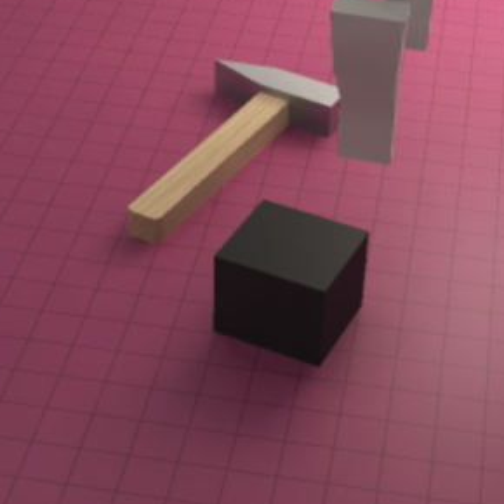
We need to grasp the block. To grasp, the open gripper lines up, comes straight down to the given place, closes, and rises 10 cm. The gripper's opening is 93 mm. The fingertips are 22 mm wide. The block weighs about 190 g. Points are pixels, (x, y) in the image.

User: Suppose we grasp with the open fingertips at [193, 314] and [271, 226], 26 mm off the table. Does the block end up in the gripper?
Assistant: Yes.
